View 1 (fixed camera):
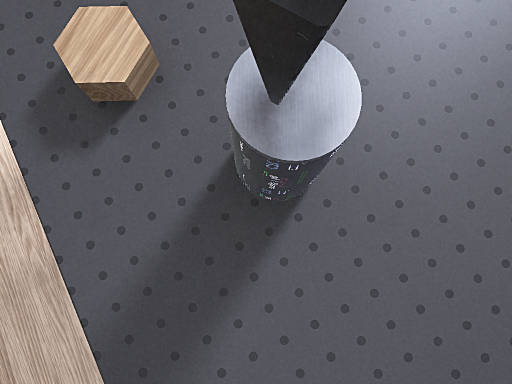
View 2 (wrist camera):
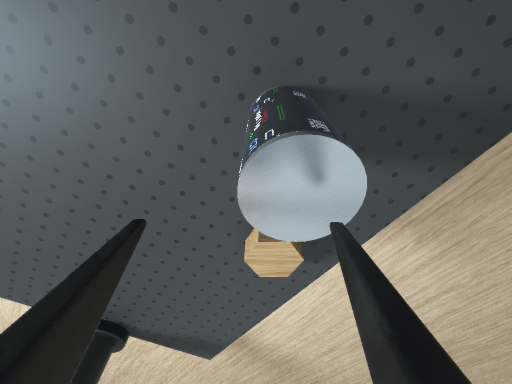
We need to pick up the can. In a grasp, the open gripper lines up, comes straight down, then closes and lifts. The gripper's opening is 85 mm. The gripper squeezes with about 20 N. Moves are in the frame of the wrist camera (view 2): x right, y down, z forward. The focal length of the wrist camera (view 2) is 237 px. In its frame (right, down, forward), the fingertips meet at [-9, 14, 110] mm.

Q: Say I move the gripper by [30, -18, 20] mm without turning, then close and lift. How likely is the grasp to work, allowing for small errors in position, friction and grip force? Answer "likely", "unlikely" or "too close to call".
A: likely

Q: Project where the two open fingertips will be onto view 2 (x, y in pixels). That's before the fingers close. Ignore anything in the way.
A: [216, 184] and [372, 186]

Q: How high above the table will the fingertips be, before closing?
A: 113 mm

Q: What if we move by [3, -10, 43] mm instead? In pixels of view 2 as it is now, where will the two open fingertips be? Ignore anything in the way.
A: [181, 197] and [313, 199]

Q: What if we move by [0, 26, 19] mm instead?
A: [161, 265] and [319, 268]
